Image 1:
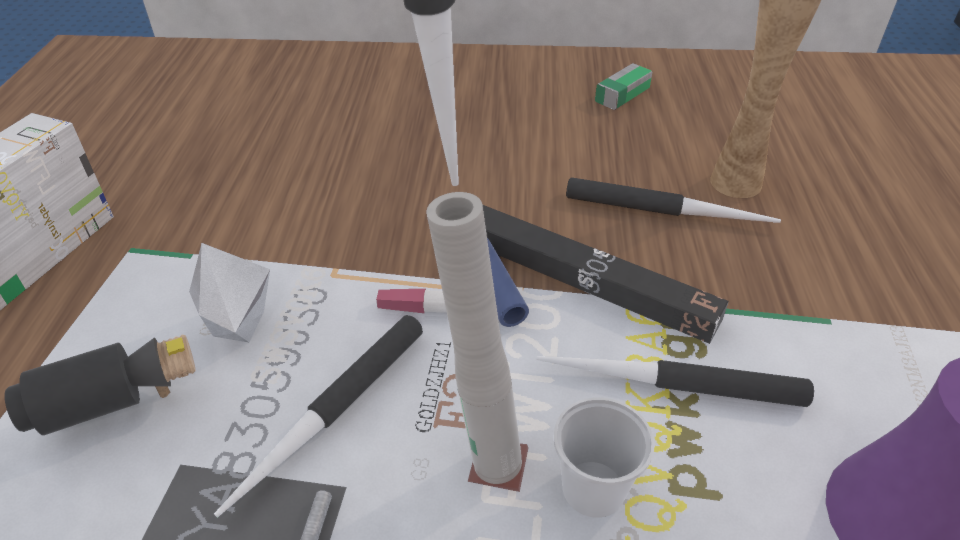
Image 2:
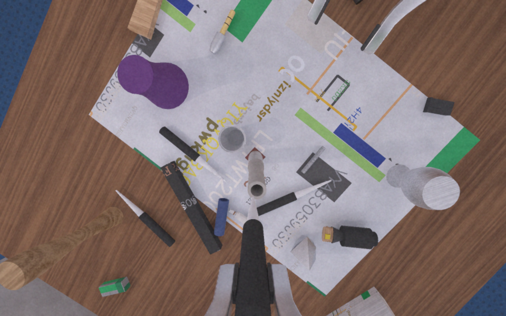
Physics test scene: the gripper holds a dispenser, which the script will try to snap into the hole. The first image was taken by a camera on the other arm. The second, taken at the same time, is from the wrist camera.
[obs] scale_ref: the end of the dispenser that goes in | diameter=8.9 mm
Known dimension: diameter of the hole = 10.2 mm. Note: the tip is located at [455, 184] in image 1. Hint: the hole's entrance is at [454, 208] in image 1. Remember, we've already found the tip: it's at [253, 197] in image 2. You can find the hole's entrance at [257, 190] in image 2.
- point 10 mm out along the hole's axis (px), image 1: [449, 177]
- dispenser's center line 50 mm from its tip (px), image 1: [430, 3]
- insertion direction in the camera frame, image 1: [0.11, 0.74, 0.66]
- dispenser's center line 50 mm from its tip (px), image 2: [253, 228]
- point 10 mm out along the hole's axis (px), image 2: [257, 195]
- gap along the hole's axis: 0.42 cm
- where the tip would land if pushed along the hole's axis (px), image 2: [253, 195]
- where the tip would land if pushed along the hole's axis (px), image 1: [457, 196]

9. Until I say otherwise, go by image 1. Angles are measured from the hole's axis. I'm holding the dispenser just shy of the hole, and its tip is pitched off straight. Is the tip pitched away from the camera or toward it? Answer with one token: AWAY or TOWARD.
AWAY

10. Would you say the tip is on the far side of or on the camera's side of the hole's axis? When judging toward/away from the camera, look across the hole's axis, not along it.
far side

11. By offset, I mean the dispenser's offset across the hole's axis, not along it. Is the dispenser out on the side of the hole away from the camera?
Yes

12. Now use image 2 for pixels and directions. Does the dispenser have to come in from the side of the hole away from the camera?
Yes

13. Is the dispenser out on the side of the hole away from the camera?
Yes
